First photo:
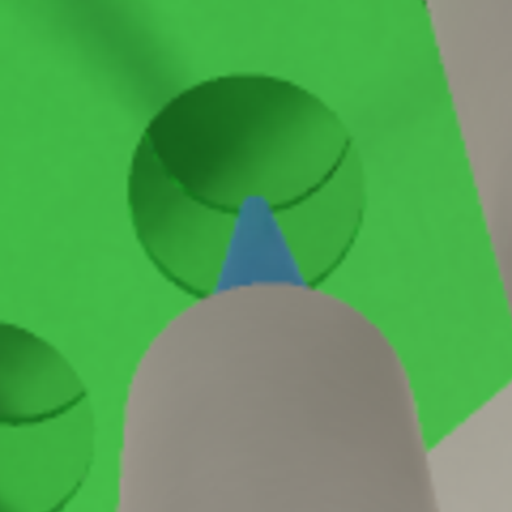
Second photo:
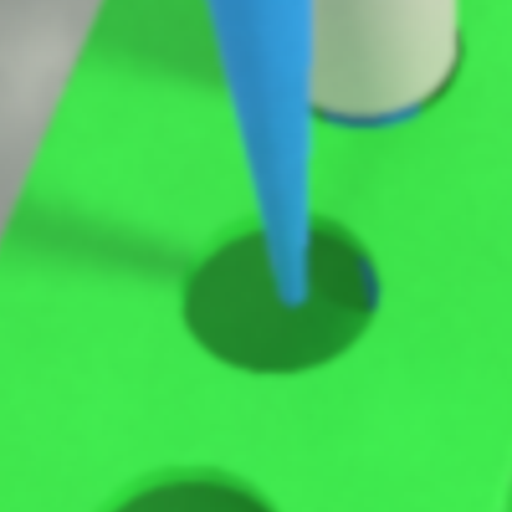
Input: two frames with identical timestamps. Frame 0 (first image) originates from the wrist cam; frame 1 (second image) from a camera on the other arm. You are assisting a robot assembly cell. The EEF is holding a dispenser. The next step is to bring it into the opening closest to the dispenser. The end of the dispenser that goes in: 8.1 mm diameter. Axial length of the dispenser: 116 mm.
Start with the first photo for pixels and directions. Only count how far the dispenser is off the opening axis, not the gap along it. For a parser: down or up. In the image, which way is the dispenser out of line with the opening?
down
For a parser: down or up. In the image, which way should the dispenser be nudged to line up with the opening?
up
